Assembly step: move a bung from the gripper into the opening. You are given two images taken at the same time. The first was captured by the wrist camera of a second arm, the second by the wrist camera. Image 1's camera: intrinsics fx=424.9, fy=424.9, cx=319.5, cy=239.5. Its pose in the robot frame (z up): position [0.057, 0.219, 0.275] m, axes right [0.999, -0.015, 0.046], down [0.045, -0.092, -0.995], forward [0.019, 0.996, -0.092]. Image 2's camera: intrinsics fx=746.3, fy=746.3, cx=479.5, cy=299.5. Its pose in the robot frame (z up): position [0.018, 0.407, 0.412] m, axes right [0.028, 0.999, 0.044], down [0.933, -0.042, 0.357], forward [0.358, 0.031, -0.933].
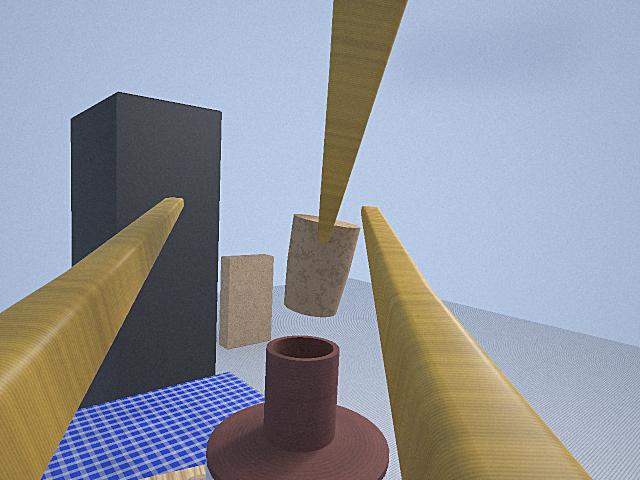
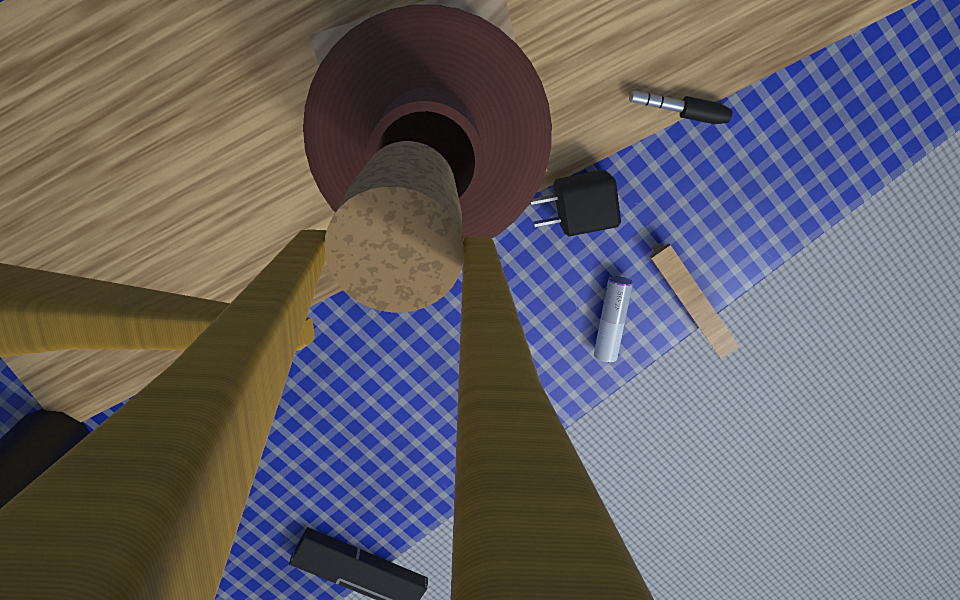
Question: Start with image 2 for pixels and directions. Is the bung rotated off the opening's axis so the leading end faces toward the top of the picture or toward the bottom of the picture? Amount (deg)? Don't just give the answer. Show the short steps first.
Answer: Leading end at x=409, y=185
30 mm back along its center line: x=397, y=236
If it were straight, that would be at x=402, y=216
The difference has a component of 20.2 px toward the bottom of the picture
At about 4.63 px/mm, that's 20.2 / 4.63 = 4.4 mm
Its tail end leans asin(4.4 / 30) = 8° that way, so its leading end points toward the top of the picture
Final answer: up, 8°

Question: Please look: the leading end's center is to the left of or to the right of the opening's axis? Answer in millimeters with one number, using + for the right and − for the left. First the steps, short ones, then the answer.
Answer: Leading end at x=409, y=185, opening at x=425, y=162
Gap along the axis ≈ 18.6 mm
Pushed straight in, it lands at x=412, y=171
Its miss has a component of 13.5 px to the left
Scale that way ≈ 3.73 px/mm
Offset = 13.5 / 3.73 = 3.6 mm
Final answer: -3.6

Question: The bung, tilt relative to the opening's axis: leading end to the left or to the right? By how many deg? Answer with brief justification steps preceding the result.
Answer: Leading end at x=409, y=185
30 mm back along its center line: x=397, y=236
If it were straight, that would be at x=402, y=216
The difference has a component of 5.7 px to the left
At about 4.79 px/mm, that's 5.7 / 4.79 = 1.2 mm
Its tail end leans asin(1.2 / 30) = 2° that way, so its leading end points to the right
Final answer: right, 2°

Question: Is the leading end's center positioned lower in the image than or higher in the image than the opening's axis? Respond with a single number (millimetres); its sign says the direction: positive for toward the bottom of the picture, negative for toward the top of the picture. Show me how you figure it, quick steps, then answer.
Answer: Leading end at x=409, y=185, opening at x=425, y=162
Gap along the axis ≈ 18.6 mm
Pushed straight in, it lands at x=412, y=171
Its miss has a component of 8.8 px toward the bottom of the picture
Scale that way ≈ 3.71 px/mm
Offset = 8.8 / 3.71 = 2.4 mm
Final answer: 2.4
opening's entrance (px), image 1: x=303, y=347
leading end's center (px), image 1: x=310, y=307
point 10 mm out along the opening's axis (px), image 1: x=304, y=324
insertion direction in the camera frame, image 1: [-0.05, 0.99, 0.09]
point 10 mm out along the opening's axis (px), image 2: x=424, y=169
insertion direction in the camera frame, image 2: [-0.04, -0.36, 0.93]
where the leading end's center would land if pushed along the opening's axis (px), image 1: x=308, y=350
